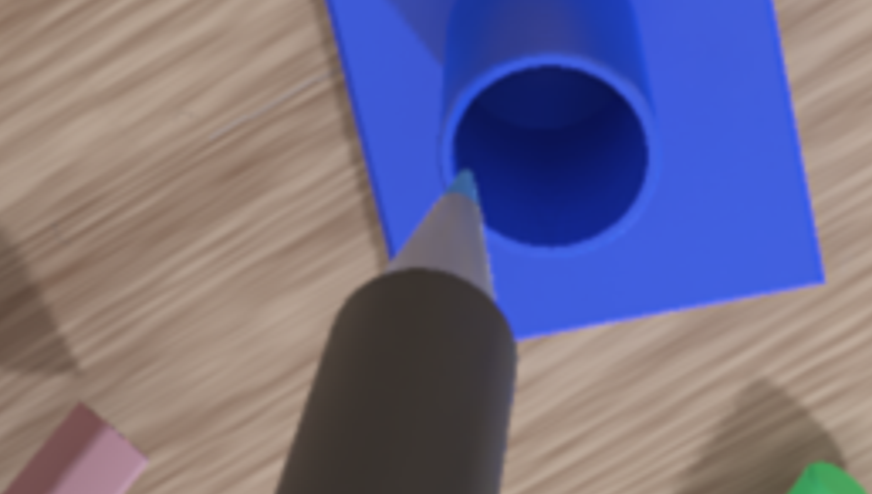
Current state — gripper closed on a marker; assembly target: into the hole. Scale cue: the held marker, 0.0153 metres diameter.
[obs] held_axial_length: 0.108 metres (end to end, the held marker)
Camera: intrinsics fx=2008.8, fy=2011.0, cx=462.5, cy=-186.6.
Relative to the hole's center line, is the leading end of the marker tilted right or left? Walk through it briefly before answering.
Leading end at [465, 177]
50 mm back along its center line: [400, 449]
If it were straight, that would be at [453, 474]
The difference has a component of 53.2 px left
At about 13.7 px/mm, that's 53.2 / 13.7 = 3.9 mm
Its back end leans asin(3.9 / 50) = 4° that way, so its leading end points right
Final answer: right
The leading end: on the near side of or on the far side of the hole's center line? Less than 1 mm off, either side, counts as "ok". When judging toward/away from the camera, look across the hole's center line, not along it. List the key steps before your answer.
Leading end at [465, 177], hole at [549, 157]
Gap along the axis ≈ 5.0 mm
Pushed straight in, it lands at [466, 156]
Its miss has a component of 1.7 px to the near side
Scale that way ≈ 9.29 px/mm
Offset = 1.7 / 9.29 = 0.2 mm
Final answer: ok
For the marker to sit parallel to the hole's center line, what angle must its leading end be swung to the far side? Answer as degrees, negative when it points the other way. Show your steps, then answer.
Leading end at [465, 177]
50 mm back along its center line: [400, 449]
If it were straight, that would be at [453, 474]
The difference has a component of 23.2 px to the near side
At about 12.13 px/mm, that's 23.2 / 12.13 = 1.9 mm
Its back end leans asin(1.9 / 50) = 2° that way, so its leading end points to the far side
Final answer: -2
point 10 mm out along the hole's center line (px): [552, 202]
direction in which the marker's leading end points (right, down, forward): [0.10, -0.22, 0.97]
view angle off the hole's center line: 25°
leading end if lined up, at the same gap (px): [550, 179]
